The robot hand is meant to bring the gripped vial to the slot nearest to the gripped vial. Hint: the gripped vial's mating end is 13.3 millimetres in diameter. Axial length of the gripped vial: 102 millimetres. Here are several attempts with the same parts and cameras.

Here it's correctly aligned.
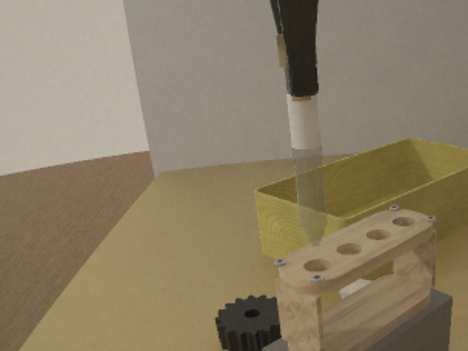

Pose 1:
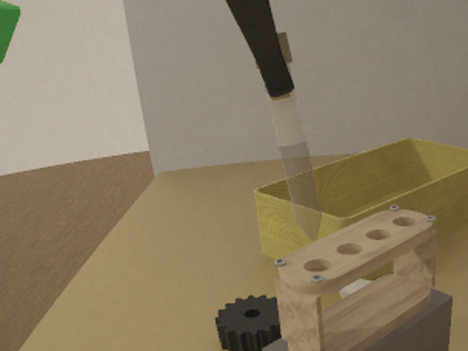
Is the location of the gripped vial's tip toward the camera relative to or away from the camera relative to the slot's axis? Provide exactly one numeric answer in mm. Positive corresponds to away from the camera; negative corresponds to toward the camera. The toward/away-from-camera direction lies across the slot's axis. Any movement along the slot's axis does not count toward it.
5

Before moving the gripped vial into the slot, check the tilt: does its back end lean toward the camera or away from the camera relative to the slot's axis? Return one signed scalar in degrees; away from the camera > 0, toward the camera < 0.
3.0

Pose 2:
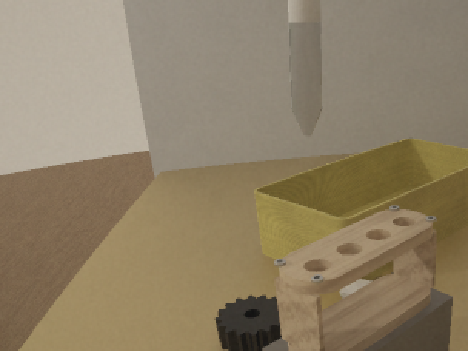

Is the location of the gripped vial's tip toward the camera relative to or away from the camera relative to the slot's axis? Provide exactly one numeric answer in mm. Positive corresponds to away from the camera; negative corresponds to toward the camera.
-6

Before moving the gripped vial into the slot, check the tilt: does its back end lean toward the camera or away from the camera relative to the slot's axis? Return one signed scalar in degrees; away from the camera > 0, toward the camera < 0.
-1.5

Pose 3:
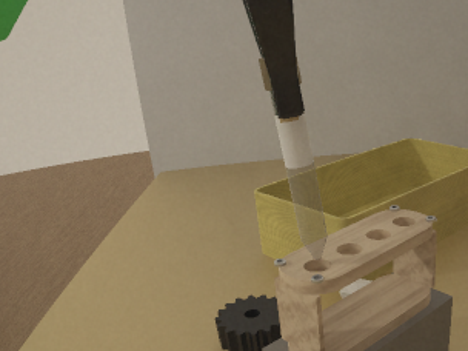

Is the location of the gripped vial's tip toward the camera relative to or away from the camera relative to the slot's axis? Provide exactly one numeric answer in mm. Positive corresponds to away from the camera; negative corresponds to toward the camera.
2

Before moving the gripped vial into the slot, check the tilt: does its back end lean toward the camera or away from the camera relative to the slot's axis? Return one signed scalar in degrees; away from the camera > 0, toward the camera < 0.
-0.6

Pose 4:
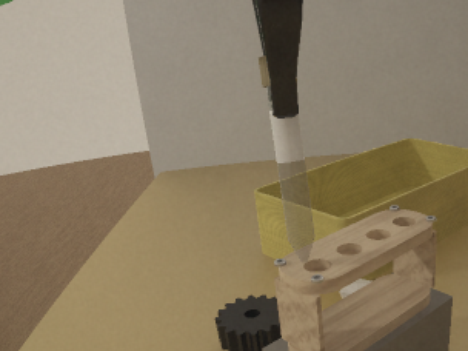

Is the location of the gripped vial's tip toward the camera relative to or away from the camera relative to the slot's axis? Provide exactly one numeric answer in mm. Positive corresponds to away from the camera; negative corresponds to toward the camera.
0

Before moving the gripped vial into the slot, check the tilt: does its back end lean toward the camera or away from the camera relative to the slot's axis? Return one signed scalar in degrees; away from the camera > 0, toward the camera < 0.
11.5

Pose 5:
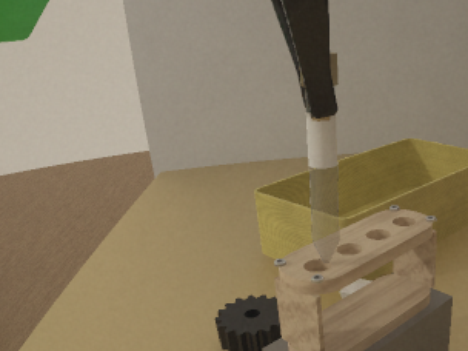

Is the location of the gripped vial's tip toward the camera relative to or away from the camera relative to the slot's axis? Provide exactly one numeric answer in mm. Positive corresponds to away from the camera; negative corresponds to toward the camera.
0

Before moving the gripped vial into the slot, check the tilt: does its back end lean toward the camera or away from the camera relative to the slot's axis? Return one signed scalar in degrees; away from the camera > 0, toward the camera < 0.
0.7
